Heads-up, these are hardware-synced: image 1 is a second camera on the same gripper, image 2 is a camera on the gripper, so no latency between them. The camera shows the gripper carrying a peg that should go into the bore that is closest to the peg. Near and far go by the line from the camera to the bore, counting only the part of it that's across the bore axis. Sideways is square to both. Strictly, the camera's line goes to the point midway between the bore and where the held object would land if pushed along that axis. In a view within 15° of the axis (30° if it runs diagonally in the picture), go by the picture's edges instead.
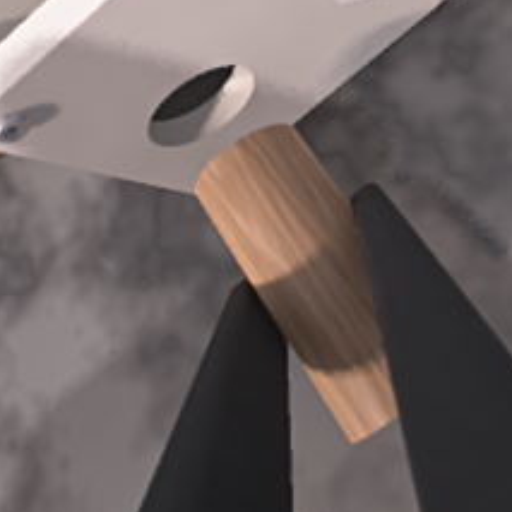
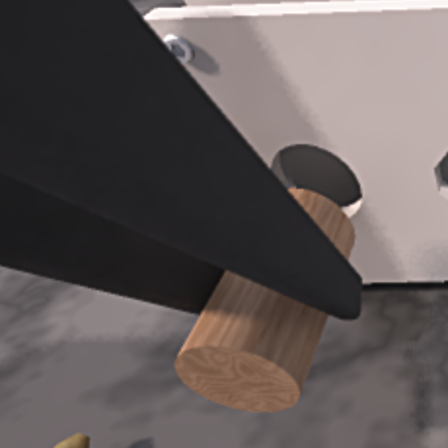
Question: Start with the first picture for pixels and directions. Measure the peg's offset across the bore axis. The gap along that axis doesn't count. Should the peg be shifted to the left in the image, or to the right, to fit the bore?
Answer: It should be shifted to the left.

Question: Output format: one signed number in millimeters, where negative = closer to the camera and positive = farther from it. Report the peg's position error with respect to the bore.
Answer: 3.7
